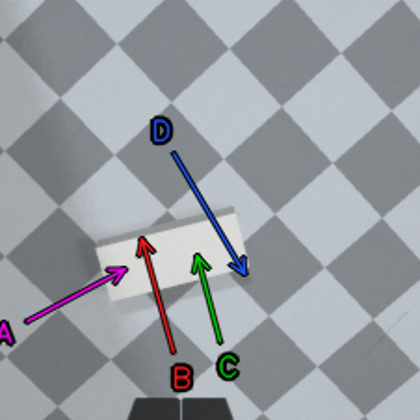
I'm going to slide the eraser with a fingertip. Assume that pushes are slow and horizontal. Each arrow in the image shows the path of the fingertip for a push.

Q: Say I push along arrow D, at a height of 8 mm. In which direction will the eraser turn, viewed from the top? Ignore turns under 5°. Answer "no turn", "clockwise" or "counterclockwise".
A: clockwise
